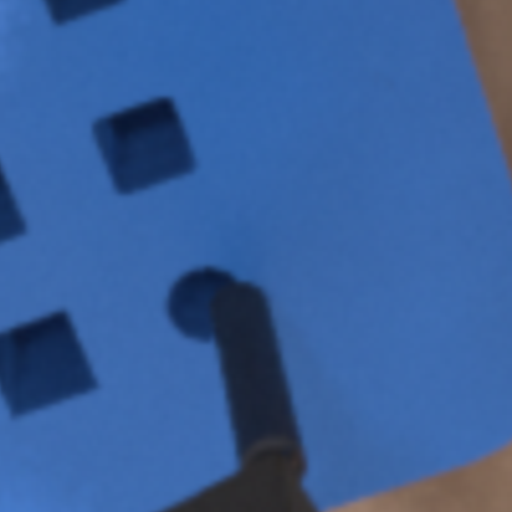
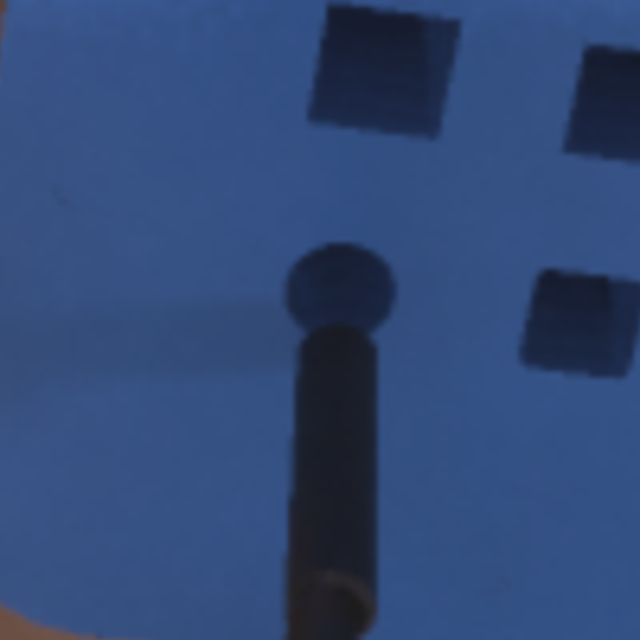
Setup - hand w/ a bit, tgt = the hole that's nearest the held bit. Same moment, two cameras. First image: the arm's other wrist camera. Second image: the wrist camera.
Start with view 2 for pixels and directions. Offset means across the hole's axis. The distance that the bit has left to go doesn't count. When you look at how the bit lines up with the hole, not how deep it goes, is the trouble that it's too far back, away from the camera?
Yes
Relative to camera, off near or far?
Far
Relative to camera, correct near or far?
Near
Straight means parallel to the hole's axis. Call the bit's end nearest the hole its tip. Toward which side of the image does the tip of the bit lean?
Right
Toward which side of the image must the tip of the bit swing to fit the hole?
Left
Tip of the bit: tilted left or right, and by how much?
Right by 3°
